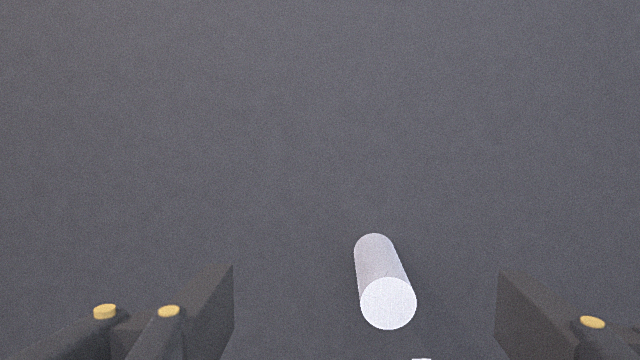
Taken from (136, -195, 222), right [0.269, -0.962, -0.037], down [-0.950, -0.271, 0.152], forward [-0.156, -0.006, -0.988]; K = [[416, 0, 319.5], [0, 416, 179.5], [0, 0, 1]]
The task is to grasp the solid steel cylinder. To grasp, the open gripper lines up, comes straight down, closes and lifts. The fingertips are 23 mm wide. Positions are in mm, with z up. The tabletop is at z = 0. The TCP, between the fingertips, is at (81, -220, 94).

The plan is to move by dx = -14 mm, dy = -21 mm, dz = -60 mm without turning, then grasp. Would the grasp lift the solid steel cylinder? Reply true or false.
true
